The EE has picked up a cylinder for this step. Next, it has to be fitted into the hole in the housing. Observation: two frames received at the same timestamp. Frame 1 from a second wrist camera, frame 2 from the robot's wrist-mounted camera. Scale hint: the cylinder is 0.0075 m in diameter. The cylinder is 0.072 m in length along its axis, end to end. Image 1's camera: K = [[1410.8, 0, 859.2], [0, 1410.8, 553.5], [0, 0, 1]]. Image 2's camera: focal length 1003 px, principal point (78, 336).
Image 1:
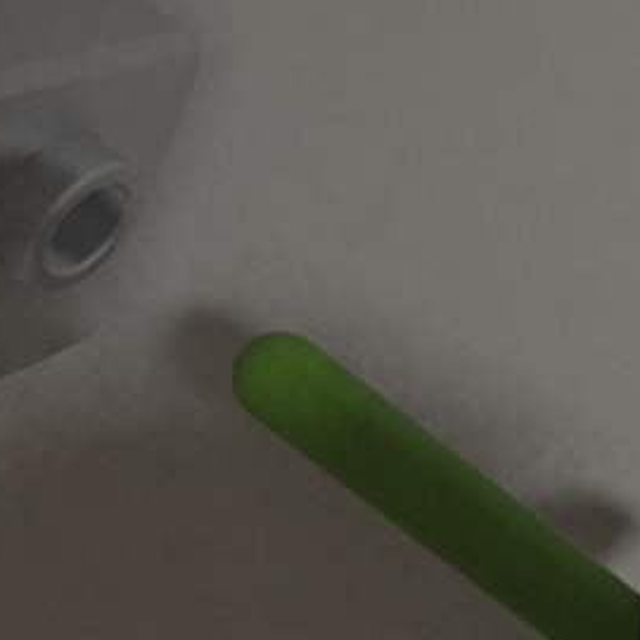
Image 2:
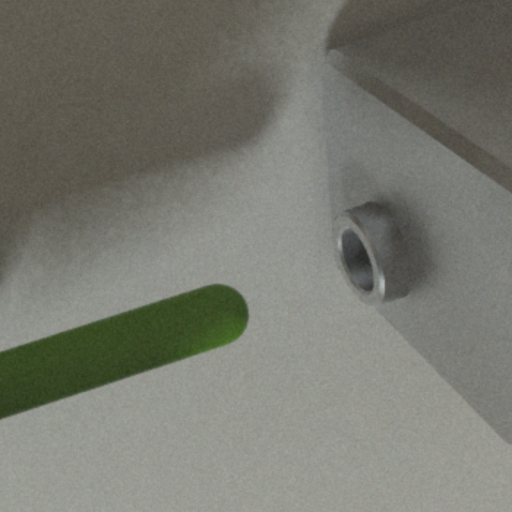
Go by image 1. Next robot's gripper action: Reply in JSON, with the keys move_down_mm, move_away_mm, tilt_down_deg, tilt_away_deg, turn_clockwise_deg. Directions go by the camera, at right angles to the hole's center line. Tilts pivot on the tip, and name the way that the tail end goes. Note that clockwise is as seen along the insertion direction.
{"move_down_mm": -0.5, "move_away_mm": 0.6, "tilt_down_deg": -2, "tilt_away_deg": -2, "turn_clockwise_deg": 0}
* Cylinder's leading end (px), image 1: (244, 349)
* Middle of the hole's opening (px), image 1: (89, 230)
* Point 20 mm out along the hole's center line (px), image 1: (306, 387)
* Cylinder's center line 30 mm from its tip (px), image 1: (555, 587)
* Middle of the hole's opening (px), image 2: (355, 260)
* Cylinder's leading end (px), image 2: (245, 305)
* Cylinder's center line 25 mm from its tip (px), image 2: (45, 371)
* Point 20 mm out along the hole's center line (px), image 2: (202, 317)
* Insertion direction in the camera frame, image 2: [0.93, -0.34, 0.10]
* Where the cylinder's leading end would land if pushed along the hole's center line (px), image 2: (358, 264)
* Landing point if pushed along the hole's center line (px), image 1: (82, 232)
